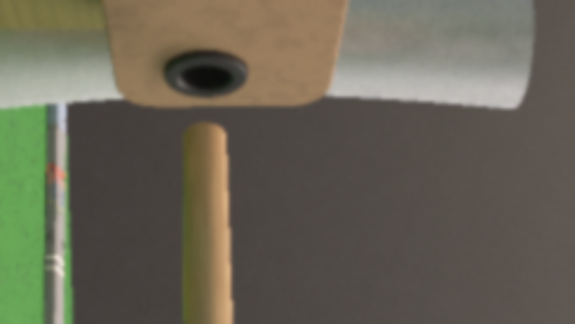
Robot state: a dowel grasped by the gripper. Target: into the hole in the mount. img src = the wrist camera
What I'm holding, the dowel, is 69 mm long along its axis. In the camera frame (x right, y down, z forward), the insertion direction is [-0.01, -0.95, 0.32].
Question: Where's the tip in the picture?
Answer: (204, 137)

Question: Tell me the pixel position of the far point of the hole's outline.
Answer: (205, 91)

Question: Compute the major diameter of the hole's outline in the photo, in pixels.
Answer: 52 px

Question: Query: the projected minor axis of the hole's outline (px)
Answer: 25 px

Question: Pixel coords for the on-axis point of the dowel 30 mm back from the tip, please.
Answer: (206, 276)

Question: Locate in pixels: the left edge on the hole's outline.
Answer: (179, 79)

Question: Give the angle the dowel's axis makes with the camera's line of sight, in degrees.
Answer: 46°

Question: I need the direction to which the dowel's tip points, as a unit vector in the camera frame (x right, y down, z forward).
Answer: [-0.02, -0.81, 0.59]

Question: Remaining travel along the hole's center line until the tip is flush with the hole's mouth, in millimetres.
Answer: 11.4 mm

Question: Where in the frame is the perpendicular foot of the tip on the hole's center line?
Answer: (206, 138)

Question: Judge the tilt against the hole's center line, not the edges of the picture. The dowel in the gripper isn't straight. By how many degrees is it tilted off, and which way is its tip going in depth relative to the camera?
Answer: 17°, tip away from the camera

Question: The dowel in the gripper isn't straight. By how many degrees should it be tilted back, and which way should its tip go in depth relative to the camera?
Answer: 17°, tip toward the camera

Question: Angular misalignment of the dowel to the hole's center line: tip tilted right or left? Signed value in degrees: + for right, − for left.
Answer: -1
